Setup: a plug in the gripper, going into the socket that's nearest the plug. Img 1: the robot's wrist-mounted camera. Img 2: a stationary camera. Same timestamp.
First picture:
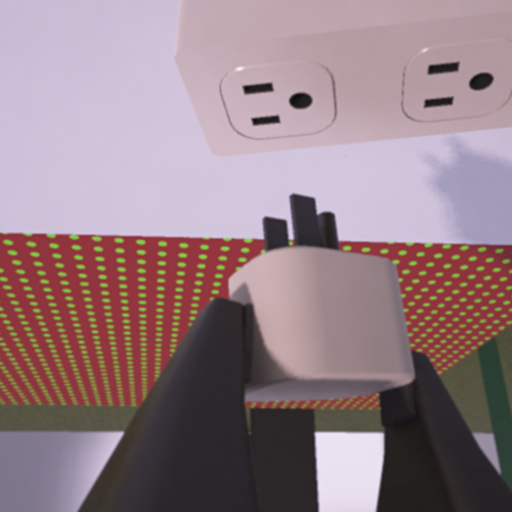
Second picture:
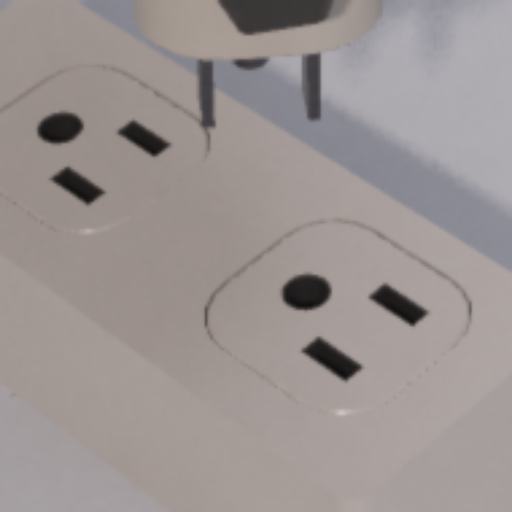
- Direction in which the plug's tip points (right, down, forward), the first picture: [-0.11, -0.94, 0.33]
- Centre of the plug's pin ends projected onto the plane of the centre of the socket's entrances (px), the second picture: (281, 310)
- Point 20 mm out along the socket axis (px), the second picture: (327, 205)
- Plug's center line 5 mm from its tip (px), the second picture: (254, 53)

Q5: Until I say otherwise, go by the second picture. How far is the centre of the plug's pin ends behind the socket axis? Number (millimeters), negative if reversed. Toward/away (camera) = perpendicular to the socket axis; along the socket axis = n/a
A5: 1.5

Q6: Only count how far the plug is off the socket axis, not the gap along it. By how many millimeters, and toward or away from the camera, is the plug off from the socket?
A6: 1.5 mm away from the camera.
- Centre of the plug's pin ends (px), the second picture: (255, 87)

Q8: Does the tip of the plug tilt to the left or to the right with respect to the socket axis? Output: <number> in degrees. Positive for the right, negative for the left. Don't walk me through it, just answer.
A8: -4.2

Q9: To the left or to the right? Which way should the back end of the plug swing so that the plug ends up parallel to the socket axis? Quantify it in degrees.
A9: Left, 4.2°
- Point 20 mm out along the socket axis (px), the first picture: (281, 159)
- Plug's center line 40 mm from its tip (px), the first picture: (325, 374)
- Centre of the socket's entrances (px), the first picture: (280, 103)
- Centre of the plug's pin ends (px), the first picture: (305, 210)
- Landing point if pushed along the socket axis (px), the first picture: (299, 88)
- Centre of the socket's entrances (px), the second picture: (337, 313)
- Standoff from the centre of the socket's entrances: 39.9 mm

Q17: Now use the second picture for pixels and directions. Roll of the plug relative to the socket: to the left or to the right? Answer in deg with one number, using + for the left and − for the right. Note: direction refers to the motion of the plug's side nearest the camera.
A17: 38.4

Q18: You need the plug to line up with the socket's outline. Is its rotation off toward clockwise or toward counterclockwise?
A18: It's off toward clockwise.

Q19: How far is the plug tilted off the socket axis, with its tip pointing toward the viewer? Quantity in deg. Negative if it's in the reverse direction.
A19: 7.4

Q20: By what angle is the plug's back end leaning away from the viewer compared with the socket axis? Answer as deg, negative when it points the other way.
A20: 7.4

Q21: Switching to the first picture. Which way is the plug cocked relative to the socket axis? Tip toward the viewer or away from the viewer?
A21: Toward

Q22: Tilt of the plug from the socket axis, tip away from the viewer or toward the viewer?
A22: Toward
